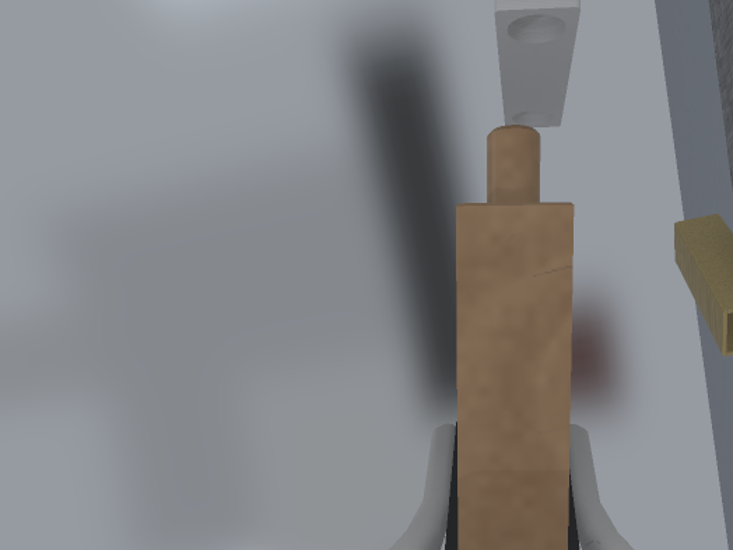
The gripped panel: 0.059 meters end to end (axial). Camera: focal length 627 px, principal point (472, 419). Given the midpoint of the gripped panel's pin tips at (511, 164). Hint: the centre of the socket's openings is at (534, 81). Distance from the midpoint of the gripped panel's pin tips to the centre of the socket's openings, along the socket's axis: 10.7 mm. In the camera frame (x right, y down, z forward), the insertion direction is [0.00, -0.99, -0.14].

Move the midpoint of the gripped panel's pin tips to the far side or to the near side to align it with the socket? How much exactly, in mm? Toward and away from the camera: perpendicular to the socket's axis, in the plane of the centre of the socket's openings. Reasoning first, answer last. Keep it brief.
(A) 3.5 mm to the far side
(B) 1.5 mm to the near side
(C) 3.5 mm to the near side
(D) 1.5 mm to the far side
Leading end at (511, 164), socket at (534, 81)
Gap along the axis ≈ 10.7 mm
Pushed straight in, it lands at (511, 91)
Its miss has a component of 9.2 px to the far side
Scale that way ≈ 2.61 px/mm
Offset = 9.2 / 2.61 = 3.5 mm
Answer: C
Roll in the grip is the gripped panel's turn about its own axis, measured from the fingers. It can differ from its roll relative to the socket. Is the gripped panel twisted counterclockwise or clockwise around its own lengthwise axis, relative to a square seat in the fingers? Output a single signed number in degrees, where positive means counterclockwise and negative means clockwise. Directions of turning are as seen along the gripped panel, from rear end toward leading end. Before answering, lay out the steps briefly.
Across its leading end, its midline runs from (489, 164) to (533, 164)
Square in the fingers, that would run from (489, 164) to (533, 164)
So it's rolled about 0°
Answer: 0
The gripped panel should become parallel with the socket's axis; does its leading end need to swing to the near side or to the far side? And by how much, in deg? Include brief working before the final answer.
If it were straight, the gripped panel would be seen about 76° from end-on
It's seen about 76° from end-on
Its rear end leans 76 - 76 = 0°
Answer: 0°
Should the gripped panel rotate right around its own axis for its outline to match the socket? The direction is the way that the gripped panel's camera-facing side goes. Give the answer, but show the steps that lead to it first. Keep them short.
Across its leading end, its midline runs from (489, 164) to (533, 164)
Matched to the socket, that would run from (489, 165) to (533, 164)
So it's rolled about 2° right
Answer: No
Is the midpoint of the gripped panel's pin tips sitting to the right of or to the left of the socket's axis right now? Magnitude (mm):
Left, 3.4 mm
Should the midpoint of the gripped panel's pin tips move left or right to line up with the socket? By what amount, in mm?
Right, 3.4 mm
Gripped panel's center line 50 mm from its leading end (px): (509, 480)
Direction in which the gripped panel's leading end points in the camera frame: [0.00, -0.99, -0.14]
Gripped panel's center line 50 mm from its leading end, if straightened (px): (509, 480)
